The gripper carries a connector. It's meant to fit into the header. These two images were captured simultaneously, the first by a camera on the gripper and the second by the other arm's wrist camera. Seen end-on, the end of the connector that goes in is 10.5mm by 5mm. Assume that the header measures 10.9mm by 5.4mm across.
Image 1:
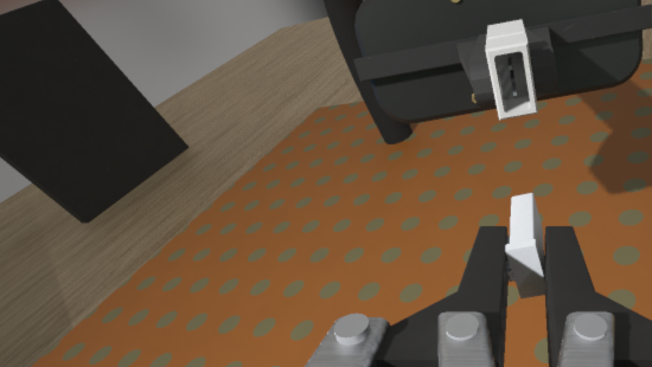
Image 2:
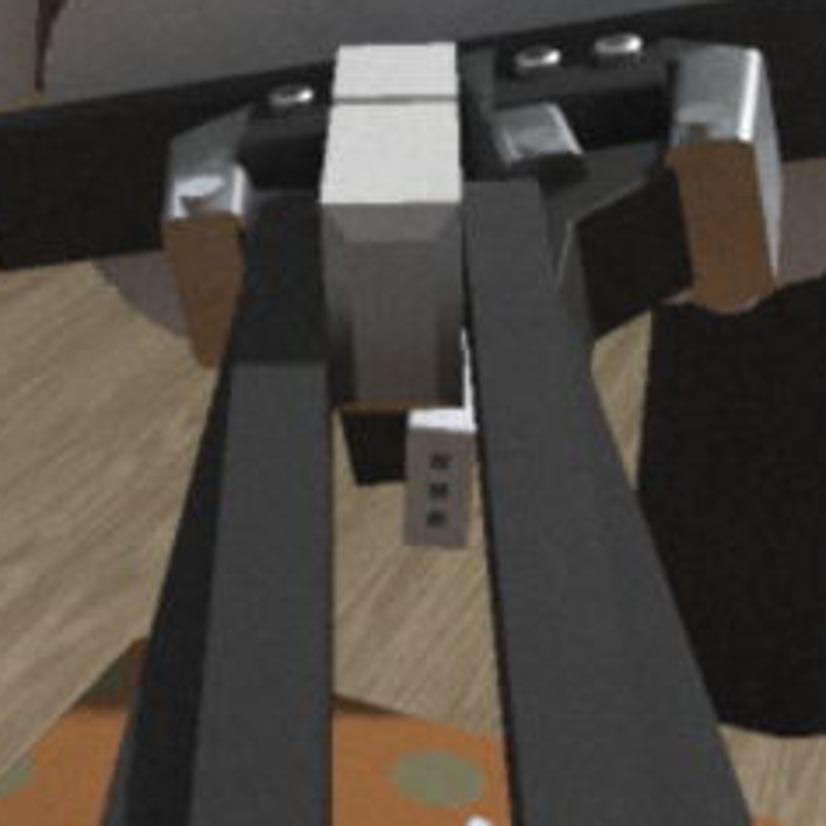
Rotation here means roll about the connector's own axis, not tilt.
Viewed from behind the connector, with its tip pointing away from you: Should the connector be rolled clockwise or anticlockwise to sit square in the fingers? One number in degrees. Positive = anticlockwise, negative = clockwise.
-13
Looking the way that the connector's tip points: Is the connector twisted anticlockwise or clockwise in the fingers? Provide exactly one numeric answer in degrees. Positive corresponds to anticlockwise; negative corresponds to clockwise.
13
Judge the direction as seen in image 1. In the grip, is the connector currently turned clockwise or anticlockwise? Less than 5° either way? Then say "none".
Anticlockwise
